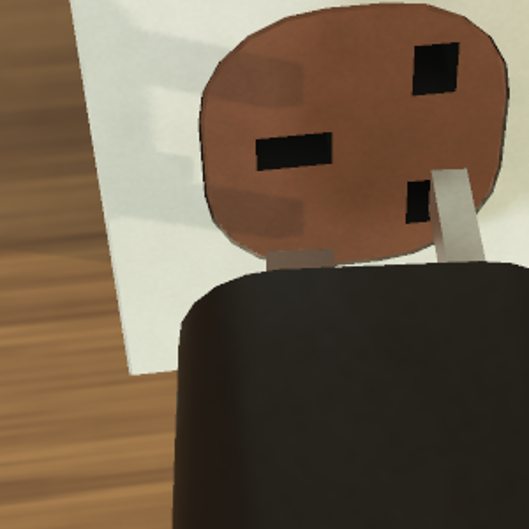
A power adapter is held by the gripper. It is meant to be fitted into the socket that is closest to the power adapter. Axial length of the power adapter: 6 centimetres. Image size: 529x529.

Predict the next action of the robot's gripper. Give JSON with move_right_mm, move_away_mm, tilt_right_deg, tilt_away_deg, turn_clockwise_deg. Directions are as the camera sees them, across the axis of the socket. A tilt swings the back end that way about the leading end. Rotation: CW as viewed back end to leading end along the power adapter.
{"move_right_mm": 2.1, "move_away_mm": -7.2, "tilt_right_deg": 5, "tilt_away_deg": 1, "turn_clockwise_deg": 0}
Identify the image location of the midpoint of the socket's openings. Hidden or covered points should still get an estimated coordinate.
x=354, y=145
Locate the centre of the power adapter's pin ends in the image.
x=362, y=255
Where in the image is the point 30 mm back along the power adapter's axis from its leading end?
x=386, y=476
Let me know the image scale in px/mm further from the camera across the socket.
5.9
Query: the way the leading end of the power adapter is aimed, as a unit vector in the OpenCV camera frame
[-0.03, -0.62, 0.78]
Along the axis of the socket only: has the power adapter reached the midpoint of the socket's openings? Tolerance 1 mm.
no
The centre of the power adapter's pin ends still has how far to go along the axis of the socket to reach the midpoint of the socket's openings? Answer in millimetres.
11.3 mm
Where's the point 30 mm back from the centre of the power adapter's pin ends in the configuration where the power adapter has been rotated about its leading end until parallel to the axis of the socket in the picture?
x=411, y=475
